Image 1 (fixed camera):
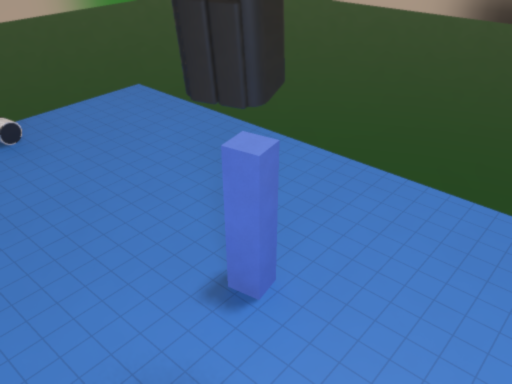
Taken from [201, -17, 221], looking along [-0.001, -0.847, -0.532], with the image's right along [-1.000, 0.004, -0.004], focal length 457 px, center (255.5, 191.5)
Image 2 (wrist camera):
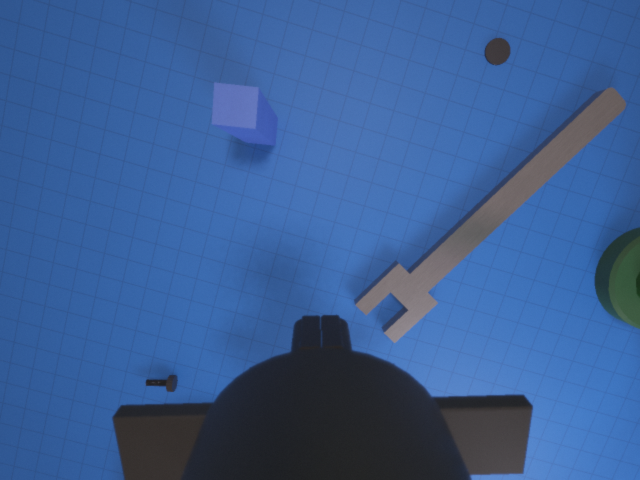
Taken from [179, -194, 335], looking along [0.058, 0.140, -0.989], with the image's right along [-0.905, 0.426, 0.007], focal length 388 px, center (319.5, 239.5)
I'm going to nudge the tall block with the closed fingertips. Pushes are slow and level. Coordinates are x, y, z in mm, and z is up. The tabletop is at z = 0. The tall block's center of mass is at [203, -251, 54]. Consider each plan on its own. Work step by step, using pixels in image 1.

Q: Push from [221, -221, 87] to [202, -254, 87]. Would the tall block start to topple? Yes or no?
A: Center of mass: [251, 219]
Path: [216, 203] to [253, 172]
The push is 87 mm up, and the edge of the base is 11 mm past the center of mass.
Tipping takes table friction over about 0.1, and most tables have more.
Answer: Yes

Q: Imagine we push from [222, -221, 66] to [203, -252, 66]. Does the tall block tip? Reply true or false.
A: Center of mass: [251, 219]
Path: [217, 233] to [251, 202]
The push is 66 mm up, and the edge of the base is 11 mm past the center of mass.
Tipping takes table friction over about 0.2, and most tables have more.
Answer: true
